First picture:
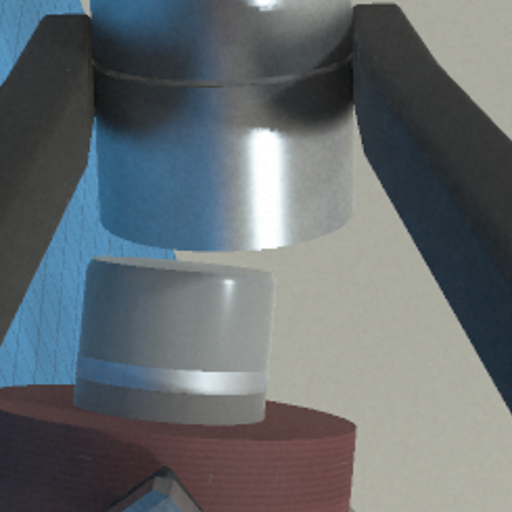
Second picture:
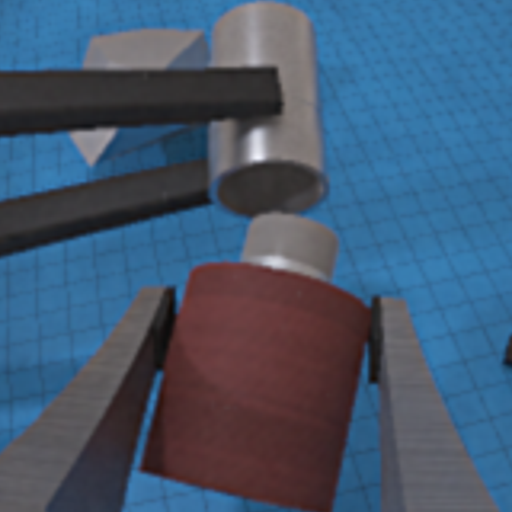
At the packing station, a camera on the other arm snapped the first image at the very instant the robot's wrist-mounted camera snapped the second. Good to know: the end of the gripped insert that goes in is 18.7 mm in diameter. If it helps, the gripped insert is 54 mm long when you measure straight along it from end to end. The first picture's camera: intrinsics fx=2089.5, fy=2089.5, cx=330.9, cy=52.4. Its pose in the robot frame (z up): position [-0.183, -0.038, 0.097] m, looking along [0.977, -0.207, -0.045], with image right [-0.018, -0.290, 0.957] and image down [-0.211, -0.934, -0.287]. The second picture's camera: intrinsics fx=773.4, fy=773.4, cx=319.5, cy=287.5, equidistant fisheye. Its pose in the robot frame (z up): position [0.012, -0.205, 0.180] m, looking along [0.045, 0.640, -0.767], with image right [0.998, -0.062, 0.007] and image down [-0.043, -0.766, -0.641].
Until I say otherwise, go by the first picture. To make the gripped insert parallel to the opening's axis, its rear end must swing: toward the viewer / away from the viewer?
Away

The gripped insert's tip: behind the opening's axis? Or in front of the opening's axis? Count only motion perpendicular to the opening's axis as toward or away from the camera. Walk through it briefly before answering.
The first picture: tip at (182, 265), opening at (227, 211)
The second picture: tip at (295, 232), opening at (269, 192)
Let g be the gap along the axis, d the offset away from the first picture's camera, and s the offset to the right in the first picture
s ≈ -4.5 mm
In the first picture it looks 5.1 mm out along the axis: 0.96 g - 0.29 d = 5.1
In the second picture it looks 4.9 mm across the axis (right is positive): 1.0 d + 0.04 s = 4.9
Solving: g = 6.8 mm, d = 5.1 mm
Final answer: Behind

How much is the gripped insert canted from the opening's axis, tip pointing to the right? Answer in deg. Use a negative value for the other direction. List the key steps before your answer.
Tip at (182, 265)
10 mm back along its center line: (172, 367)
If it were straight, that would be at (185, 361)
The difference has a component of 12.8 px to the left
At about 10.15 px/mm, that's 12.8 / 10.15 = 1.3 mm
Its rear end leans asin(1.3 / 10) = 7° that way, so its tip points to the right
Final answer: 7
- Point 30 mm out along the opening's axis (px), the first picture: (236, 503)
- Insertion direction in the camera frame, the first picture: [-0.02, -0.97, -0.22]
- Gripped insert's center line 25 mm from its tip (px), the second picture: (267, 350)
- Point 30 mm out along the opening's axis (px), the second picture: (276, 332)
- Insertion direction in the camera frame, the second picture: [-0.07, -0.91, 0.41]
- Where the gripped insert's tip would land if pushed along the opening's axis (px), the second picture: (293, 203)
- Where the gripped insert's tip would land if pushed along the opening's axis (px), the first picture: (180, 198)

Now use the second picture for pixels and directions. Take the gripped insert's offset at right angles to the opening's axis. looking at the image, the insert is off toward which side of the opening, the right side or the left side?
the right side

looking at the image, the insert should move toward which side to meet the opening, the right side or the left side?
the left side

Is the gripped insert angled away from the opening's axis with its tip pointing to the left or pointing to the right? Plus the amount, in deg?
16° right

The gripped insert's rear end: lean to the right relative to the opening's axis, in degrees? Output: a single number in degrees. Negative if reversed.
-16
